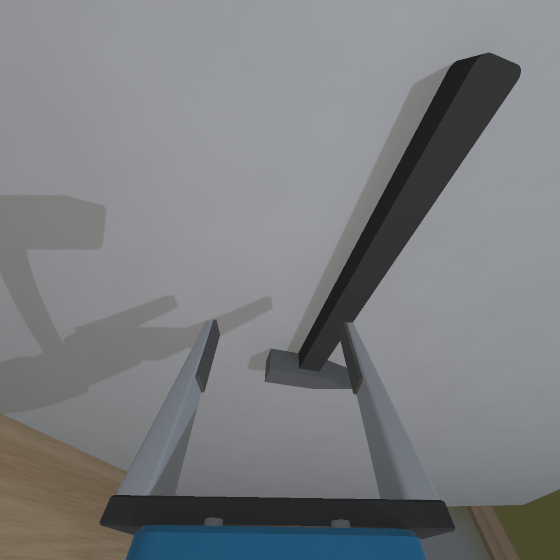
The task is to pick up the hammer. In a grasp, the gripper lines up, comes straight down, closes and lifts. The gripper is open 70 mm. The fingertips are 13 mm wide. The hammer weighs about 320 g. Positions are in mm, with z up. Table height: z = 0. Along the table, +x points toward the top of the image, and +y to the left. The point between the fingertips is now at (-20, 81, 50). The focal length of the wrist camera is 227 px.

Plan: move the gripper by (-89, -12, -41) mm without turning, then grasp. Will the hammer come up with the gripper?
Yes.

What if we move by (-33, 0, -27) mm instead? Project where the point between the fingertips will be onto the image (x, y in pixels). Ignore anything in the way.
(280, 329)

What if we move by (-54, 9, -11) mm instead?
(267, 364)
